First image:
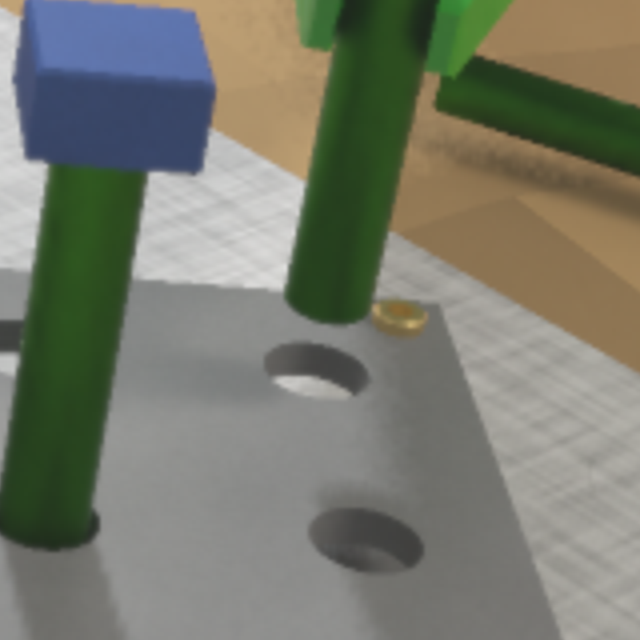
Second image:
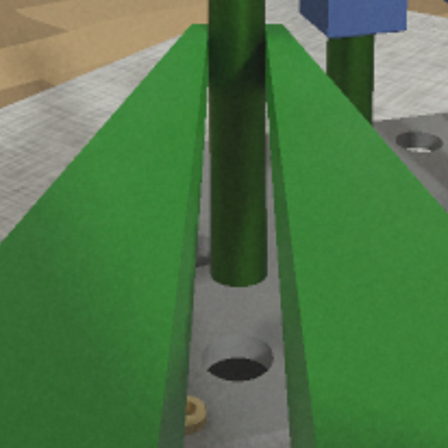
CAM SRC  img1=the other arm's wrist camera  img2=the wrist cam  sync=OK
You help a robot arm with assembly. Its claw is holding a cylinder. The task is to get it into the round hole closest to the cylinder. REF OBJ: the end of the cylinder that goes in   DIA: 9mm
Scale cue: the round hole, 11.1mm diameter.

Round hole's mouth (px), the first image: (316, 370)

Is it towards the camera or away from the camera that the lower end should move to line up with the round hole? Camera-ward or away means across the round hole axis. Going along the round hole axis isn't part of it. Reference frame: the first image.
Away
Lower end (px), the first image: (327, 298)
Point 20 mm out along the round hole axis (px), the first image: (351, 200)
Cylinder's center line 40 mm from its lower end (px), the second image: (236, 20)
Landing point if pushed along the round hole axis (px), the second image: (238, 337)
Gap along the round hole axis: 11 mm
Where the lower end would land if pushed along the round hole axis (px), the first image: (308, 391)
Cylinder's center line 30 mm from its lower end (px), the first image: (381, 44)
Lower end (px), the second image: (238, 273)

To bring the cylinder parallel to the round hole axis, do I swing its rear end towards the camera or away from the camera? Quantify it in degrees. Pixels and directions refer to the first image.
Away, 6°

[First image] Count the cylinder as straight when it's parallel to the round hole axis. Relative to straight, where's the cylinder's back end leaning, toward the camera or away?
It's leaning toward the camera.
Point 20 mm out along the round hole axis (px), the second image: (237, 235)
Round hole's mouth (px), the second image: (237, 356)

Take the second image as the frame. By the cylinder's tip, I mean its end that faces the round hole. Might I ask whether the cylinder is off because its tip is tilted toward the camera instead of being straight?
Yes

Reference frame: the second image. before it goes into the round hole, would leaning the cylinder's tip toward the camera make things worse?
yes

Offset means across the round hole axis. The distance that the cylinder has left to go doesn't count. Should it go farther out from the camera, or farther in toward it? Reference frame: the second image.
Farther in toward the camera, 5 mm.

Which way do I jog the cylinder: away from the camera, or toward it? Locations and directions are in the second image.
toward

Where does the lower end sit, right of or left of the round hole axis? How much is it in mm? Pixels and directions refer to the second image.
0 mm
